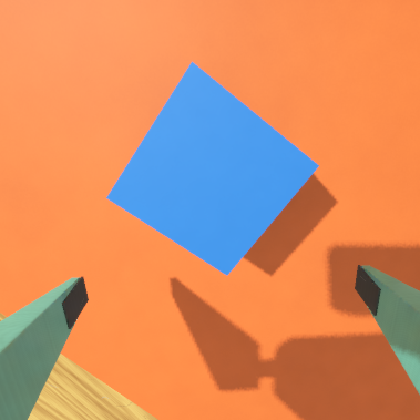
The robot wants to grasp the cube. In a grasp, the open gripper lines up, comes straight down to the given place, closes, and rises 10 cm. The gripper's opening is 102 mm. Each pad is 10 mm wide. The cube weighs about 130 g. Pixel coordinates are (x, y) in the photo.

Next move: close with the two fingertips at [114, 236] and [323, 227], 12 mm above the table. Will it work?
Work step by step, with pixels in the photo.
Way in: clear.
The fingers overlap it by 40 mm from their tips.
They meet a corner or a slope.
That's too steep for friction to hold.
Answer: No.
